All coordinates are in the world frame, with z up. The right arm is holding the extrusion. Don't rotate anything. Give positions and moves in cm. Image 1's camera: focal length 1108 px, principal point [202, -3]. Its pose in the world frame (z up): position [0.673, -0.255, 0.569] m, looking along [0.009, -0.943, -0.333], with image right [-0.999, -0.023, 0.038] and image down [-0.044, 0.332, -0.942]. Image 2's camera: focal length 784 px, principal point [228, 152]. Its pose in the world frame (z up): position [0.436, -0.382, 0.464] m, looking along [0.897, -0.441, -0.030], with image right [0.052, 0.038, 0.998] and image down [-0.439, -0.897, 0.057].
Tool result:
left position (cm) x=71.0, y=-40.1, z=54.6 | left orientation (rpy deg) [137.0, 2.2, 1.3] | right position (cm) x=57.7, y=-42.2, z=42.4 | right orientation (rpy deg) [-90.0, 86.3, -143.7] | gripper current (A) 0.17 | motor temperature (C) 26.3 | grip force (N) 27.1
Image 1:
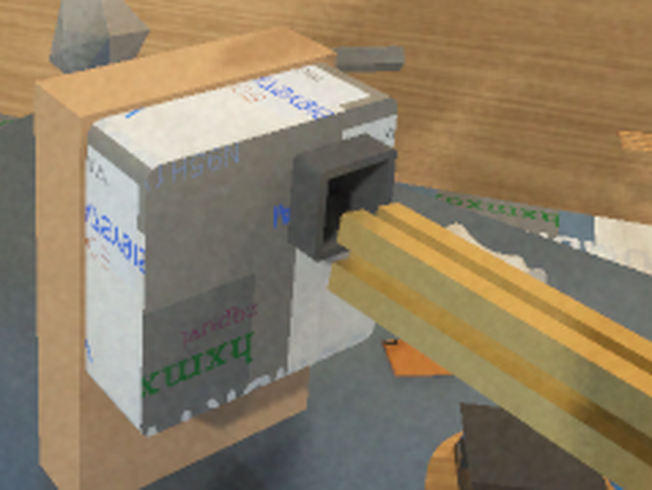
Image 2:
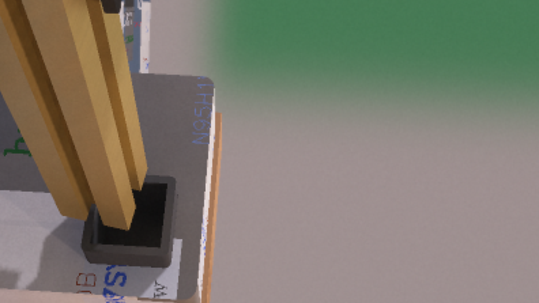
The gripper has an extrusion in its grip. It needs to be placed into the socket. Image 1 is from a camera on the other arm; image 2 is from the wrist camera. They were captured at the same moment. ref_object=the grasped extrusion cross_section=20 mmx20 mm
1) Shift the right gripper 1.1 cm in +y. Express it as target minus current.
x=0.0, y=1.1, z=0.0
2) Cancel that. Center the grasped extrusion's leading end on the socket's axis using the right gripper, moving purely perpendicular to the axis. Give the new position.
x=57.4, y=-42.4, z=43.1
